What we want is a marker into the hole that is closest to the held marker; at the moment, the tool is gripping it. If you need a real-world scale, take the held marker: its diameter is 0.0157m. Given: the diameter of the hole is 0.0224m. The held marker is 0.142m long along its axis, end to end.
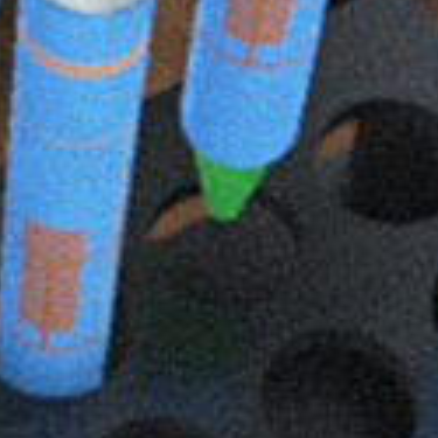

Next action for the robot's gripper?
It's lined up and straight, so slide it straight in.
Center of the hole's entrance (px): (225, 241)
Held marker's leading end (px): (217, 232)
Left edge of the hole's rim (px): (149, 226)
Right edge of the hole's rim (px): (303, 257)
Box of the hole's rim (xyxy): [148, 177, 303, 308]
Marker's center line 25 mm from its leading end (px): (236, 134)
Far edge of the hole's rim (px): (238, 178)
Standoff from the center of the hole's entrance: 1.3 mm
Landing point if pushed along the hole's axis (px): (216, 237)
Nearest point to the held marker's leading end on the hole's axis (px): (226, 237)
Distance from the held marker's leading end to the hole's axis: 1.5 mm
